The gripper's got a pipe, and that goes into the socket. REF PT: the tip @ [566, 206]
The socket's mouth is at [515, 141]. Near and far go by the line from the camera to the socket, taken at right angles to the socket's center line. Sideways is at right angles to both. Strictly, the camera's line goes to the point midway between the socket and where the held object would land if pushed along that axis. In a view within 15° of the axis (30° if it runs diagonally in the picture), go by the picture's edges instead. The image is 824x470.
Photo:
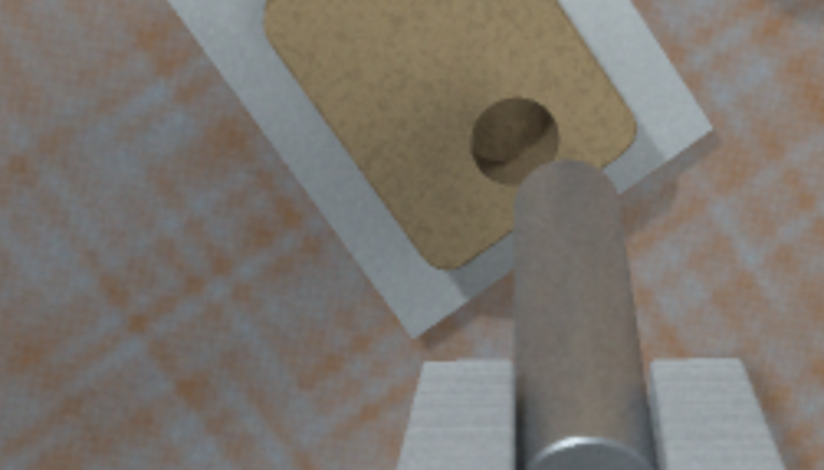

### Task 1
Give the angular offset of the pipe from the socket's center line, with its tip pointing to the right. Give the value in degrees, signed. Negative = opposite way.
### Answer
13

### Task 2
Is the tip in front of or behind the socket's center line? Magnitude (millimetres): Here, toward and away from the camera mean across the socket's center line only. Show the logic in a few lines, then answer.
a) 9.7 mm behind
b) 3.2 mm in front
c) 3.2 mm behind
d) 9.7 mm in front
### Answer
Tip at [566, 206], socket at [515, 141]
Gap along the axis ≈ 41.2 mm
Pushed straight in, it lands at [514, 119]
Its miss has a component of 19.3 px toward the viewer
Scale that way ≈ 6.09 px/mm
Offset = 19.3 / 6.09 = 3.2 mm
=> b

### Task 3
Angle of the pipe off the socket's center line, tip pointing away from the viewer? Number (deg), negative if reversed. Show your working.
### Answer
Tip at [566, 206]
30 mm back along its center line: [577, 352]
If it were straight, that would be at [622, 300]
The difference has a component of 24.3 px away from the viewer
At about 8.73 px/mm, that's 24.3 / 8.73 = 2.8 mm
Its rear end leans asin(2.8 / 30) = 5° that way, so its tip points toward the viewer
=> -5

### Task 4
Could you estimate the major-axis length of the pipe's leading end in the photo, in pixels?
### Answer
105 px

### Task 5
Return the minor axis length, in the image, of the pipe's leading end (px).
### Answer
93 px

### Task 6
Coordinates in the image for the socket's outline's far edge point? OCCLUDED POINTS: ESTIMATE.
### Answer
[536, 178]

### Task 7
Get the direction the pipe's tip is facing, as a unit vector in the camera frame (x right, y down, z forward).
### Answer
[0.01, -0.30, 0.95]

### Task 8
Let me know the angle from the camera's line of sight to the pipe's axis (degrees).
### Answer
30°

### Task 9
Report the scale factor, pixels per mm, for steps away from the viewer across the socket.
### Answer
6.1

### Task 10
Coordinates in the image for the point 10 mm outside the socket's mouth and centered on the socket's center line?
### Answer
[525, 160]
